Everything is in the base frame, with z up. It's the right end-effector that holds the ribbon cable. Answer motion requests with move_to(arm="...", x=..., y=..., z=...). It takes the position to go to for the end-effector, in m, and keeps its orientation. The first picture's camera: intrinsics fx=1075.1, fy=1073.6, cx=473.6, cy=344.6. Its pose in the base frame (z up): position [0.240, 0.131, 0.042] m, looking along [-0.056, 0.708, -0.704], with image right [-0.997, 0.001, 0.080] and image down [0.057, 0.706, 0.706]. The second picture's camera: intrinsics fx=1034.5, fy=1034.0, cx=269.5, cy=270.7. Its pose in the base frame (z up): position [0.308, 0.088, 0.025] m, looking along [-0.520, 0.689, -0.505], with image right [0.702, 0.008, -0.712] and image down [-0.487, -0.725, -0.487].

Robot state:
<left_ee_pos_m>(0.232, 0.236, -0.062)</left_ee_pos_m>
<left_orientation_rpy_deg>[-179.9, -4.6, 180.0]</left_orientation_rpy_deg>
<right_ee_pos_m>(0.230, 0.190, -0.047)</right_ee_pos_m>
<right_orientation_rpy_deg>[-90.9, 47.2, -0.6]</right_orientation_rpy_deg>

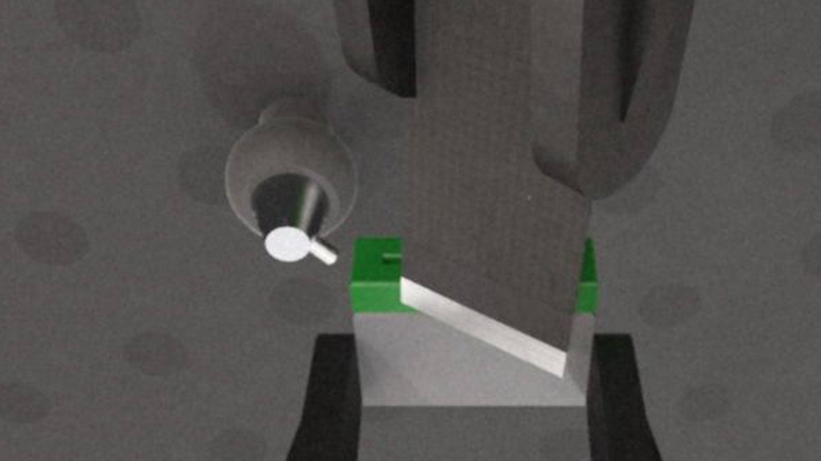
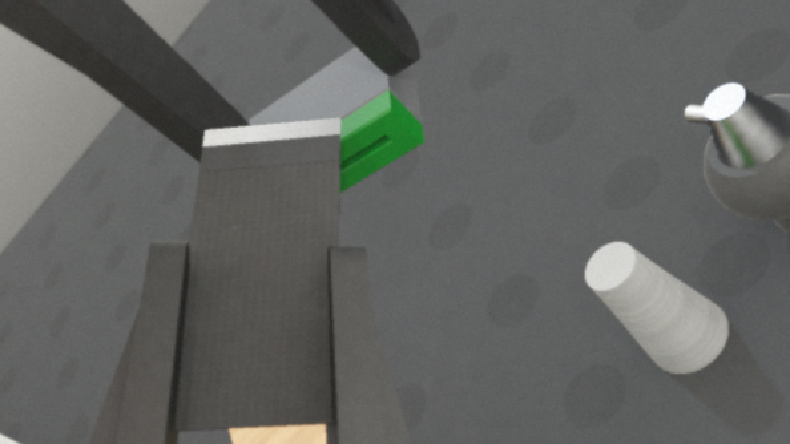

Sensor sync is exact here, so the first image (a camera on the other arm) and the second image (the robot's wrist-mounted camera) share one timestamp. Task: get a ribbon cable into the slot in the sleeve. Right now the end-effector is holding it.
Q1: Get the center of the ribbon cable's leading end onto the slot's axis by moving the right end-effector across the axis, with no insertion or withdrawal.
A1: move_to(arm="right", x=0.230, y=0.190, z=-0.062)

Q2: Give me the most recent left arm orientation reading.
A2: [-179.9, -4.6, 180.0]
